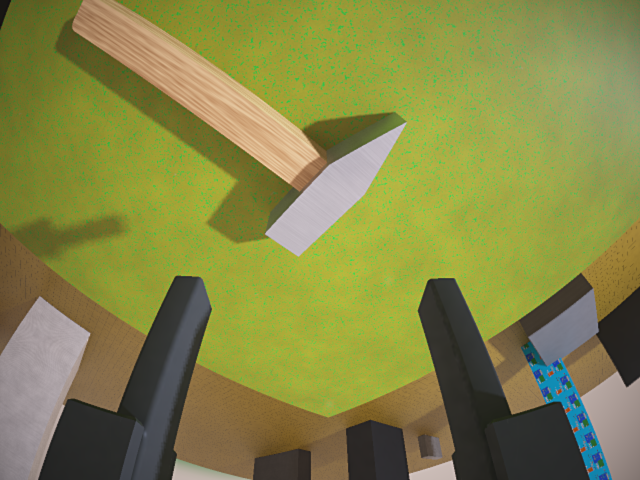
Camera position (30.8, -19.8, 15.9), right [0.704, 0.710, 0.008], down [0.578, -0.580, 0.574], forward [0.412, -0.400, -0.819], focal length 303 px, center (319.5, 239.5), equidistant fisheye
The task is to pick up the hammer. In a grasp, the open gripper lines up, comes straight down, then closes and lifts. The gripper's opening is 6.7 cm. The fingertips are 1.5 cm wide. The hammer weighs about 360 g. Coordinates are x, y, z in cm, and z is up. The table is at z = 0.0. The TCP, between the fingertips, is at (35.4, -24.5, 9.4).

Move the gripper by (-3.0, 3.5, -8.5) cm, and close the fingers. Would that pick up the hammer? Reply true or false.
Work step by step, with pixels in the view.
Open fingertips: (253, 94) and (391, 97)
Their height above the table: 1.0 cm
Way in: a finger hits the hammer at (232, 88).
Answer: false
